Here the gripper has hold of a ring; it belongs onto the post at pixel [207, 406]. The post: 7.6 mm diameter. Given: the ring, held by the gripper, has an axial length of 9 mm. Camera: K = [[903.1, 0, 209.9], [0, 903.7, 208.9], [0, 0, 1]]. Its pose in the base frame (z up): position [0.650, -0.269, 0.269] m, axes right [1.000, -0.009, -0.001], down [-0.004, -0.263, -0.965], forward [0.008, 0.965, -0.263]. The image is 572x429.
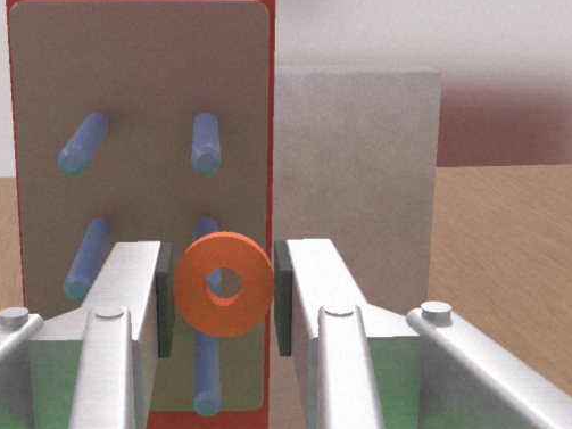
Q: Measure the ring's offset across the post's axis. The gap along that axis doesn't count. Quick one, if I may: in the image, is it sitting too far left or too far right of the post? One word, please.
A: right
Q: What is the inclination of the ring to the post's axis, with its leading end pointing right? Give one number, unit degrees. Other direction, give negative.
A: 3
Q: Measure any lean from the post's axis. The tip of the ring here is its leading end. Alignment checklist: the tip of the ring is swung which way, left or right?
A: right
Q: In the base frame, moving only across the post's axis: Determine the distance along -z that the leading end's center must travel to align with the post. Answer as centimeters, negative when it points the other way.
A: 5.1
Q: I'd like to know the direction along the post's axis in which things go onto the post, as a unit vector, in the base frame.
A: [0.00, 1.00, 0.00]
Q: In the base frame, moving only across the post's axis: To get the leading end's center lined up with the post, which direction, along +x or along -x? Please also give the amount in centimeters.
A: -x, 0.4 cm
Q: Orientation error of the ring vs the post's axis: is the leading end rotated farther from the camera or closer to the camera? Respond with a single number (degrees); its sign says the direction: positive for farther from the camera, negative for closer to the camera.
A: 11
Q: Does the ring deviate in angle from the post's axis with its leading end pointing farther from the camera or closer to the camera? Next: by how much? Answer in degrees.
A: Farther, 11°
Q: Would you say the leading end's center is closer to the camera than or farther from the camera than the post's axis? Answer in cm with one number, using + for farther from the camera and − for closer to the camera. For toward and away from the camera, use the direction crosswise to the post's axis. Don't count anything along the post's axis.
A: -5.1
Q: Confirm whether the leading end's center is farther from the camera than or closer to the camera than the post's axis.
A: Closer
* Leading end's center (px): (225, 280)
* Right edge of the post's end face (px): (215, 406)
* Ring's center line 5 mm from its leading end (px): (224, 283)
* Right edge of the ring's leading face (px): (273, 278)
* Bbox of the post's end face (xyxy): [198, 398, 215, 414]
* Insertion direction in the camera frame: [-0.01, -0.26, 0.96]
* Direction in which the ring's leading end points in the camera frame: [0.05, -0.07, 1.00]
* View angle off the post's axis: 28°
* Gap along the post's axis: 4.0 cm
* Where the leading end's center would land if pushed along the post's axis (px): (221, 227)
